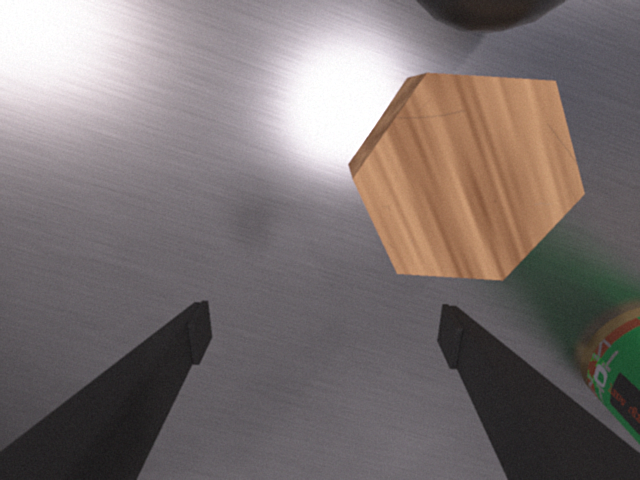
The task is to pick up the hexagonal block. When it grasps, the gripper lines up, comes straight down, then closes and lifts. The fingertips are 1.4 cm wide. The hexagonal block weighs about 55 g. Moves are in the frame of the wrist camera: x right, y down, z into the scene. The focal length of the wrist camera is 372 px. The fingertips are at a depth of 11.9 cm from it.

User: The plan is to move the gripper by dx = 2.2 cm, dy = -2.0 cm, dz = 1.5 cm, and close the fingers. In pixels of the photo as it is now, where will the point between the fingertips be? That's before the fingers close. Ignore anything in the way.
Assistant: [385, 255]

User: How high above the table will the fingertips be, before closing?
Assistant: 1.7 cm

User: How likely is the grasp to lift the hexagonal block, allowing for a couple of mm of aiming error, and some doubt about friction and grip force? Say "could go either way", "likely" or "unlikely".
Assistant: unlikely

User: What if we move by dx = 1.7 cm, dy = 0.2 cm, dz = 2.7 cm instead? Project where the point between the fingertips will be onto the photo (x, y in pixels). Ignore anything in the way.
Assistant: [366, 311]

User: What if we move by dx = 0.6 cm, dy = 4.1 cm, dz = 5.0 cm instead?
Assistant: [336, 386]

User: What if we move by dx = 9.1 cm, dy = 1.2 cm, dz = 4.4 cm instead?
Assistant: [532, 326]
